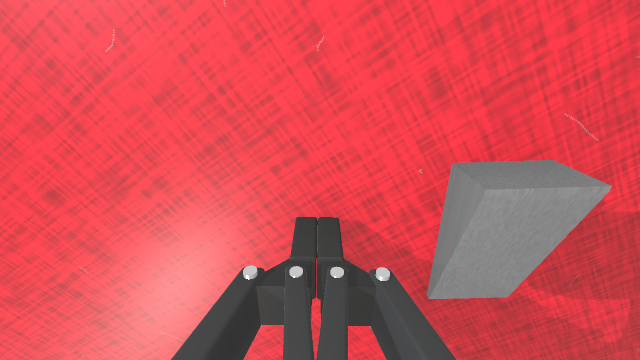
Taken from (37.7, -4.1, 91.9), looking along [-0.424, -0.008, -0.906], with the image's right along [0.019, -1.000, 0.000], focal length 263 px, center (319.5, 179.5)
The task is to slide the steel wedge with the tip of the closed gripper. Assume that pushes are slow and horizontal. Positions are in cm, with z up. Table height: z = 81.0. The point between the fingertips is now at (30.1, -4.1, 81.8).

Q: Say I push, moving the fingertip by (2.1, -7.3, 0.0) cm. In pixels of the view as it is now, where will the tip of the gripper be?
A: (485, 198)

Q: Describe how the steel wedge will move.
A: It slides, and turns clockwise by about 20° (seen from above).
